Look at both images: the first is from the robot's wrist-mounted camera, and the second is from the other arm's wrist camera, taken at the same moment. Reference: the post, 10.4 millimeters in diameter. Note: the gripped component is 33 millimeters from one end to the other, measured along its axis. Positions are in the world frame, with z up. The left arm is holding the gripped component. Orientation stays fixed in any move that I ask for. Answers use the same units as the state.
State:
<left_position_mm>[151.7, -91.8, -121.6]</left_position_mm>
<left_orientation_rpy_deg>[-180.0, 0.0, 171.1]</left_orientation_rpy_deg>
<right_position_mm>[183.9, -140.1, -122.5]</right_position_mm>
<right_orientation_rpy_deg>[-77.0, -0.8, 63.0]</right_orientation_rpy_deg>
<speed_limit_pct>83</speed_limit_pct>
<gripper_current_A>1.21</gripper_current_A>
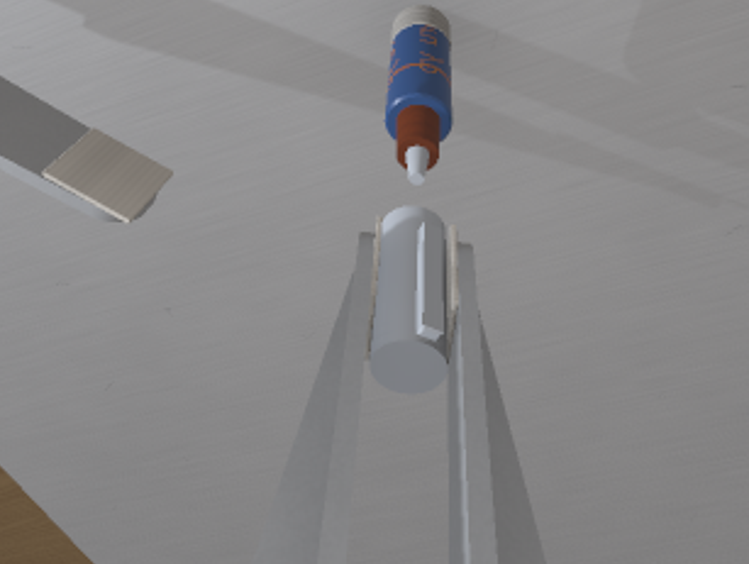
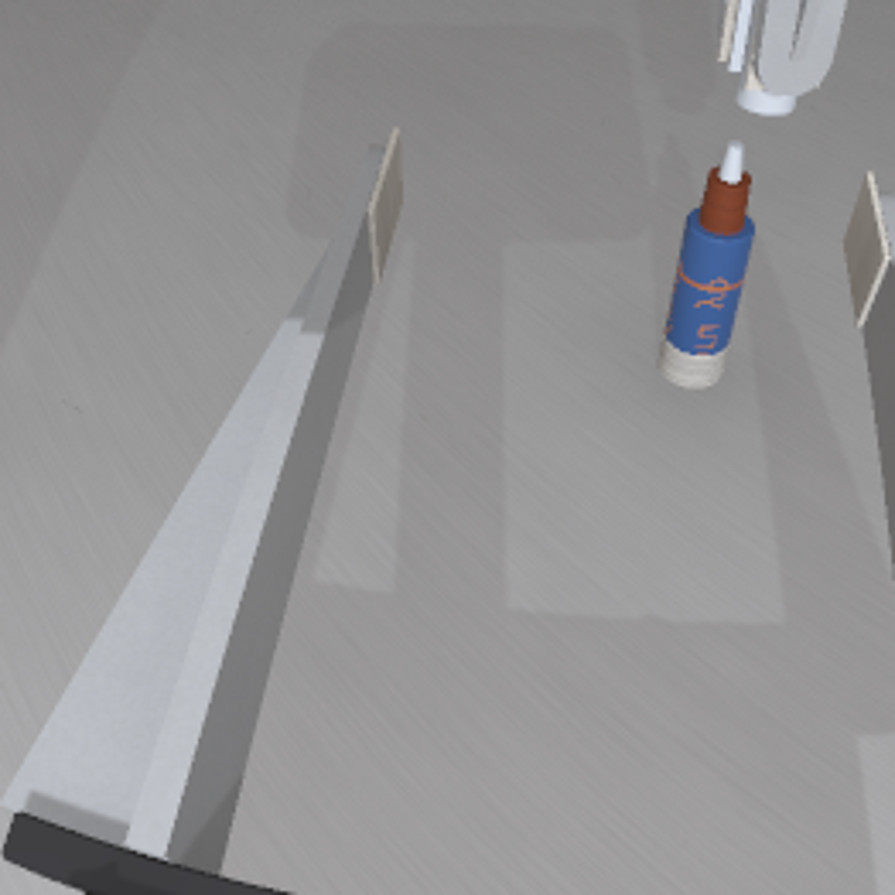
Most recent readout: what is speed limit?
83%
